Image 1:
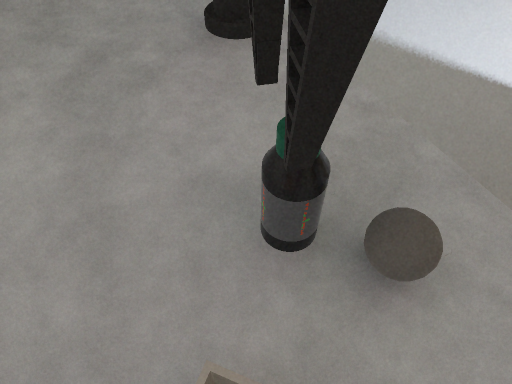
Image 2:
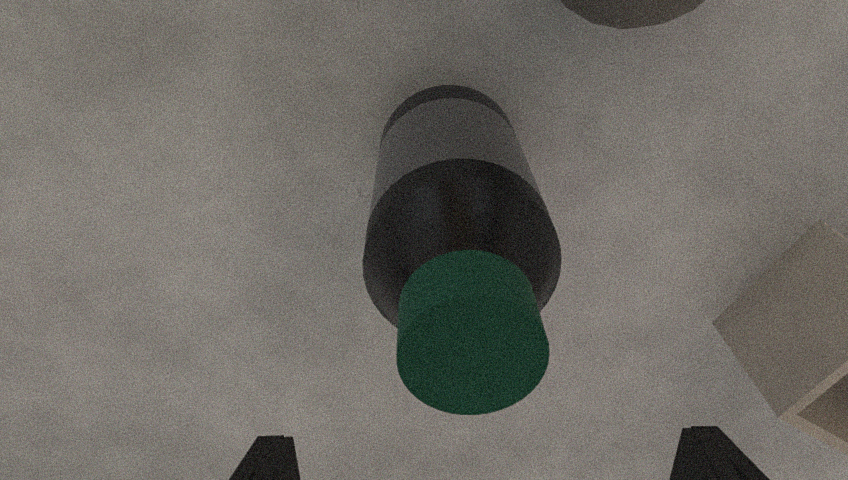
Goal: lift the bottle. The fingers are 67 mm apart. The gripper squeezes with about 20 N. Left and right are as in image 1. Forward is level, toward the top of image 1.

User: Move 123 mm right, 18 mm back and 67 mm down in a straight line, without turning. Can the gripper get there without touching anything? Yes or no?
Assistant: Yes
